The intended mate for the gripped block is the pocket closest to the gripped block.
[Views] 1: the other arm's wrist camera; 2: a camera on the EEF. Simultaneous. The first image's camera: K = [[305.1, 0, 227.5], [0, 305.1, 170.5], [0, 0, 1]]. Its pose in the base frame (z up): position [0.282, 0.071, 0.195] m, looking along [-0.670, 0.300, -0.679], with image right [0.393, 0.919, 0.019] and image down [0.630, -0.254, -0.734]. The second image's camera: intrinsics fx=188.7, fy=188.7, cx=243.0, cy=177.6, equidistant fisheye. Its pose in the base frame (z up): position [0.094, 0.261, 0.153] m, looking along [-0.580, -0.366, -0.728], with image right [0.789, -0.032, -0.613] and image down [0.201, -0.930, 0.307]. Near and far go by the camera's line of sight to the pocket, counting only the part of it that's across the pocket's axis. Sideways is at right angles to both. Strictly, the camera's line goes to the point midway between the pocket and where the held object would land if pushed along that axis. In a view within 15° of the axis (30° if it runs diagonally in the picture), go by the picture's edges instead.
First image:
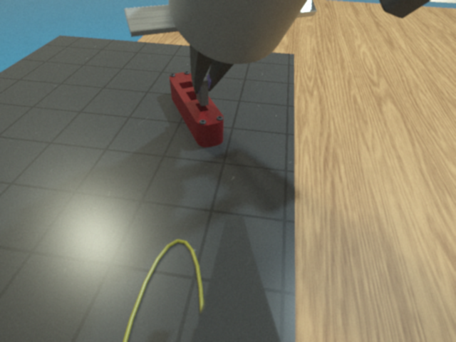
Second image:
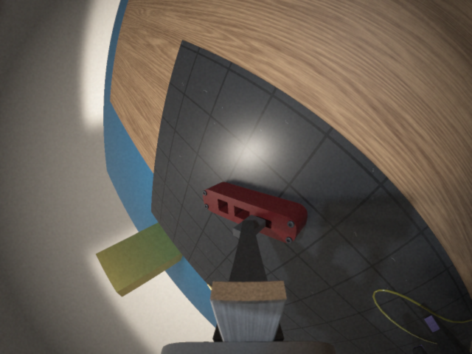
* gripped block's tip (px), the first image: [202, 101]
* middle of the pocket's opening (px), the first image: [201, 107]
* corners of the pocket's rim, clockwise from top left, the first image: [194, 103], [203, 102], [208, 110], [200, 112]
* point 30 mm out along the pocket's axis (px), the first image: [200, 80]
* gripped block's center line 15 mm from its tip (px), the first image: [202, 88]
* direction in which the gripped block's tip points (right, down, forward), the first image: [-0.02, 0.73, 0.68]
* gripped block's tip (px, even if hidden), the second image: [258, 220]
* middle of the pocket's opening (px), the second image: [263, 222]
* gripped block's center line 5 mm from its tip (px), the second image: [255, 223]
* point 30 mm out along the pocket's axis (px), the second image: [244, 239]
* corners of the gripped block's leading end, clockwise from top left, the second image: [251, 214], [265, 220], [265, 226], [251, 221]
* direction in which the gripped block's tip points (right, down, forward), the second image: [0.61, -0.31, 0.73]
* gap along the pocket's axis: 3 mm
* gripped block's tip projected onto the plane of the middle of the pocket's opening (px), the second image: [260, 218]
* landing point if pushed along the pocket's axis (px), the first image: [202, 104]

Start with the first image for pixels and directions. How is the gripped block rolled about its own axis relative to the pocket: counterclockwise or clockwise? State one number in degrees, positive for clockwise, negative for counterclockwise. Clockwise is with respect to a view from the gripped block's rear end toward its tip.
+1

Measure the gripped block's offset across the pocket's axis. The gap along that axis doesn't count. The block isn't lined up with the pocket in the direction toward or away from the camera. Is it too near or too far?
Too far

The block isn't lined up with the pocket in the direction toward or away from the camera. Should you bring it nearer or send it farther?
Nearer

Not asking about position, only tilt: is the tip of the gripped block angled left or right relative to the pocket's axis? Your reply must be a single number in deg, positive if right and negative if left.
0
